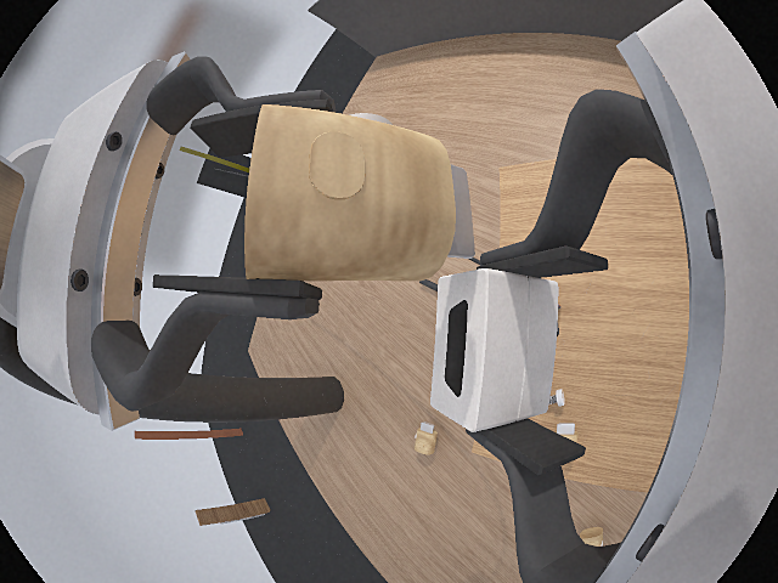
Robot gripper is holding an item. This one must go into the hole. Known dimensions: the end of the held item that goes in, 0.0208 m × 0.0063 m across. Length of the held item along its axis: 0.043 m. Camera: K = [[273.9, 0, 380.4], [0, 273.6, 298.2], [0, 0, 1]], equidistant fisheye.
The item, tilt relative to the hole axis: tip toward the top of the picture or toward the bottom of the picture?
up
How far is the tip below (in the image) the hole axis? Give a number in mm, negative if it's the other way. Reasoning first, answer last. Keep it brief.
Tip at (462, 214), hole at (455, 347)
Gap along the axis ≈ 2.9 mm
Pushed straight in, it lands at (472, 217)
Its miss has a component of 134.1 px toward the top of the picture
Scale that way ≈ 4.43 px/mm
Offset = 134.1 / 4.43 = 30.3 mm
Final answer: -30.3
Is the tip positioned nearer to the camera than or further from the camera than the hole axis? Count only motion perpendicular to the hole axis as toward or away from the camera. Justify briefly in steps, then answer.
Tip at (462, 214), hole at (455, 347)
Gap along the axis ≈ 2.9 mm
Pushed straight in, it lands at (472, 217)
Its miss has a component of 2.9 px nearer to the camera
Scale that way ≈ 2.52 px/mm
Offset = 2.9 / 2.52 = 1.2 mm
Final answer: nearer
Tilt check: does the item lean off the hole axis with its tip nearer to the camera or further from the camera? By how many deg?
further, 8°
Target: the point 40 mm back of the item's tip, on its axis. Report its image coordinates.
(269, 191)
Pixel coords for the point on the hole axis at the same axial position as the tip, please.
(445, 348)
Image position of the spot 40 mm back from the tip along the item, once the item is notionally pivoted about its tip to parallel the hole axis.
(272, 182)
